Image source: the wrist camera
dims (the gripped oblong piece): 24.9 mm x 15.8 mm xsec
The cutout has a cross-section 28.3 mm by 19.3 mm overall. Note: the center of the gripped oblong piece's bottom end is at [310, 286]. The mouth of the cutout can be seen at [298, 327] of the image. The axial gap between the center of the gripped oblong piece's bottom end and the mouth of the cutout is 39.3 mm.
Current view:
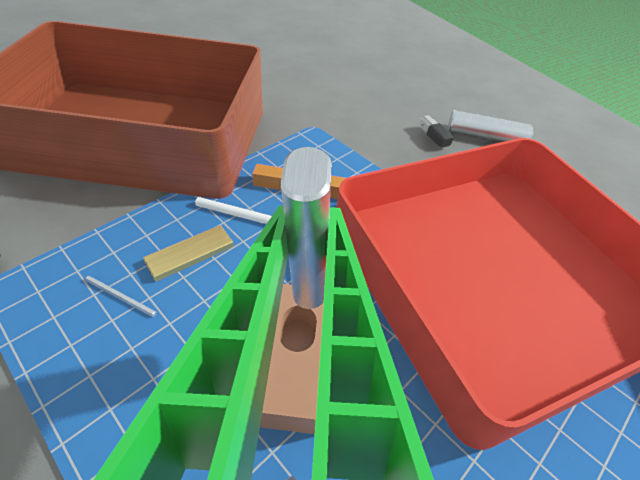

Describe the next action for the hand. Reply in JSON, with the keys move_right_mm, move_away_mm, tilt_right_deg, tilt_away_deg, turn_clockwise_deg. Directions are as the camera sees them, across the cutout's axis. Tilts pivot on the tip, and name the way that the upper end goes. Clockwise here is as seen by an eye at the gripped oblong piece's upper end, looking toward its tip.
{"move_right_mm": -4.4, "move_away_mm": -0.6, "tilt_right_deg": 4, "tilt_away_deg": 5, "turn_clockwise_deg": 2}
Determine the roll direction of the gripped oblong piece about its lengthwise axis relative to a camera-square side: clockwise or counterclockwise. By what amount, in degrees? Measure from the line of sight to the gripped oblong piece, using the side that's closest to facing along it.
Clockwise, 6 degrees
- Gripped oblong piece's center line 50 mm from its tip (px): [308, 220]
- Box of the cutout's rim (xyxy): [279, 305, 316, 351]
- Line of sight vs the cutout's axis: 29 degrees
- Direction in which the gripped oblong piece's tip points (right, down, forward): [0.00, 0.59, 0.81]
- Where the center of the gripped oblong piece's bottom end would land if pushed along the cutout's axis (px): [306, 327]
